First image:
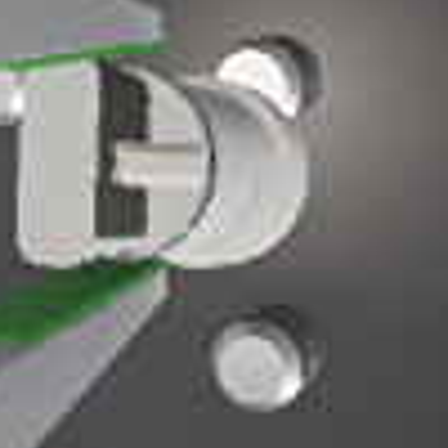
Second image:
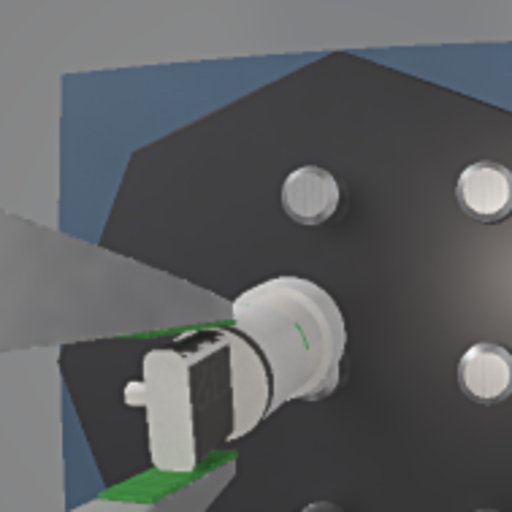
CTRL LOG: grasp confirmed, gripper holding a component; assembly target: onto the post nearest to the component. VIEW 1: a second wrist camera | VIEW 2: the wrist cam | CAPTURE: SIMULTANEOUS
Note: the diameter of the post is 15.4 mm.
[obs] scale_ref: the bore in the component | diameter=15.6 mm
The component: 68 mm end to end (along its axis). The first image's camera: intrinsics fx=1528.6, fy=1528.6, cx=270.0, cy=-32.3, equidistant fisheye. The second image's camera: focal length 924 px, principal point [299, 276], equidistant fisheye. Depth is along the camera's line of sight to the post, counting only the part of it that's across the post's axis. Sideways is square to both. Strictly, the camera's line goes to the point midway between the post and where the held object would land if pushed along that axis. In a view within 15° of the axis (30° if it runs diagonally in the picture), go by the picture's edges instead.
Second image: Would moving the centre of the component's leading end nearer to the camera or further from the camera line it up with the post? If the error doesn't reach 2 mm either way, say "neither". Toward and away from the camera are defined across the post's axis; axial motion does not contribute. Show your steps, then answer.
The second image: leading end at [291, 332], post at [308, 372]
The first image: leading end at [218, 172], post at [250, 87]
Let g be the gap along the axis, d the offset away from the second image's camera, and s the offset downward in the second image
s ≈ -10.9 mm
In the second image it looks 0.4 mm out along the axis: 0.28 g + 0.96 d + 0.08 s = 0.4
In the first image it looks 8.0 mm out along the axis: 0.29 g - 0.96 d + 0.03 s = 8.0
Solving: g = 16.8 mm, d = -3.6 mm
So: Further
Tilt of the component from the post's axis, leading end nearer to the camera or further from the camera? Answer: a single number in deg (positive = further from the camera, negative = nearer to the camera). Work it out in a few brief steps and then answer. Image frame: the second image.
Leading end at [291, 332]
50 mm back along its center line: [209, 387]
If it were straight, that would be at [219, 348]
The difference has a component of 22.0 px further from the camera
At about 4.82 px/mm, that's 22.0 / 4.82 = 4.6 mm
Its back end leans asin(4.6 / 50) = 5° that way, so its leading end points nearer to the camera
So: -5
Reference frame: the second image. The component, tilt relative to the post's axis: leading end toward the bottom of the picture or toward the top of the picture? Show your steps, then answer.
Leading end at [291, 332]
50 mm back along its center line: [209, 387]
If it were straight, that would be at [219, 348]
The difference has a component of 33.5 px toward the bottom of the picture
At about 5.19 px/mm, that's 33.5 / 5.19 = 6.5 mm
Its back end leans asin(6.5 / 50) = 7° that way, so its leading end points toward the top of the picture
So: Up
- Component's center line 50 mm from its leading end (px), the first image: [111, 163]
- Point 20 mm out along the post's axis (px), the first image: [211, 97]
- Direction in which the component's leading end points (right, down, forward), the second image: [0.31, -0.15, 0.94]
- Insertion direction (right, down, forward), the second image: [0.27, 0.00, 0.96]
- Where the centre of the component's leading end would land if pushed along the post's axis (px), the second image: [309, 328]
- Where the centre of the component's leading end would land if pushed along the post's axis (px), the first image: [250, 158]
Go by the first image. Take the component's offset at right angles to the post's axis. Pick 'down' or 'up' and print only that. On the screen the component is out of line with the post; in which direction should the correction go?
up
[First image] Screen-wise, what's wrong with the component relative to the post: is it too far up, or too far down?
It's too far down on the screen.
